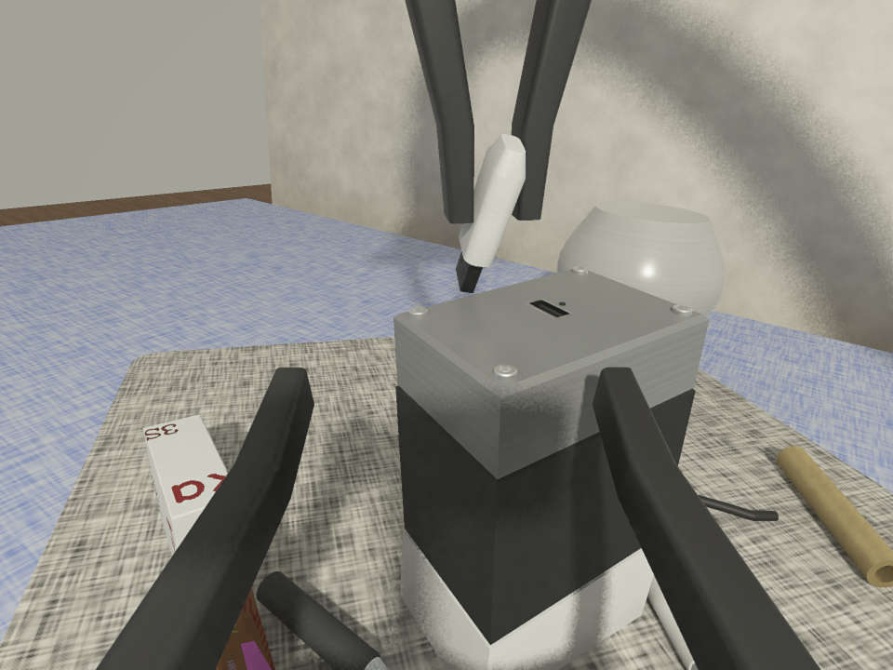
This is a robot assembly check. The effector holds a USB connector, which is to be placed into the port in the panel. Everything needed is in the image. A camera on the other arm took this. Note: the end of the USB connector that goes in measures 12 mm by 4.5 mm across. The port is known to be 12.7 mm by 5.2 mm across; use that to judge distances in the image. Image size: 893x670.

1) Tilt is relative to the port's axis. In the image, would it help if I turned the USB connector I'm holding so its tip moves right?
Yes
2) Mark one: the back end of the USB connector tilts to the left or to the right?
right
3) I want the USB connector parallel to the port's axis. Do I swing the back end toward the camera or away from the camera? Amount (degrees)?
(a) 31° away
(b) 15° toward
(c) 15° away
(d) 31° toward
c
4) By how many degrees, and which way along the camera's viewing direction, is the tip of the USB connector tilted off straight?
15° away from the camera
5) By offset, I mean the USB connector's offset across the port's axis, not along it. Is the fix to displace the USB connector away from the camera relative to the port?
No
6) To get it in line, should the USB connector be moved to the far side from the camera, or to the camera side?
To the camera side, 14.4 mm.
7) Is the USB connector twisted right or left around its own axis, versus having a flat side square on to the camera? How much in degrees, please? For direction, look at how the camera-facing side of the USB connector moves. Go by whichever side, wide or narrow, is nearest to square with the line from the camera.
right, 20°
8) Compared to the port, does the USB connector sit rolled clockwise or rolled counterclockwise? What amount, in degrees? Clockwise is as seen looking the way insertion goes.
clockwise, 24°
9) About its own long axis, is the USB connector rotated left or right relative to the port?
left
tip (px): [464, 281]
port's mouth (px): [548, 308]
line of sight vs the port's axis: 67°
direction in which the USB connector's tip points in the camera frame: [-0.25, 0.71, 0.66]
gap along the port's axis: 0.0023 m
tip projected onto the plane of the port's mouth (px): [464, 287]
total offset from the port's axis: 0.0302 m
